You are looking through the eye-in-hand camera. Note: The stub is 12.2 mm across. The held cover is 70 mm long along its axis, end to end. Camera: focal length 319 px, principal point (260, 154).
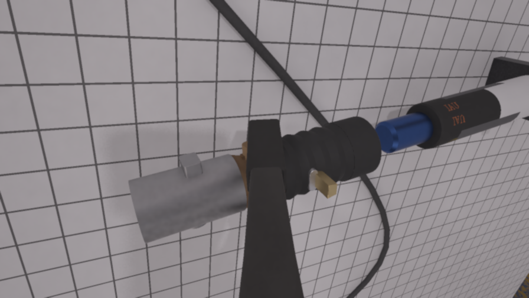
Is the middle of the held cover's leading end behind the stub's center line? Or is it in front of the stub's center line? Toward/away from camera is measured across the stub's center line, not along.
in front
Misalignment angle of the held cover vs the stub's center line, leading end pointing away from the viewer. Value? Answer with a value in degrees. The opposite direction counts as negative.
0
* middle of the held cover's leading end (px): (360, 144)
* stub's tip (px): (383, 138)
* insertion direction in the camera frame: [0.91, -0.25, 0.34]
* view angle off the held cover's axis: 53 deg
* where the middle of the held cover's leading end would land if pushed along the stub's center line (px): (401, 132)
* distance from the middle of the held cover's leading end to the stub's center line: 9.2 mm
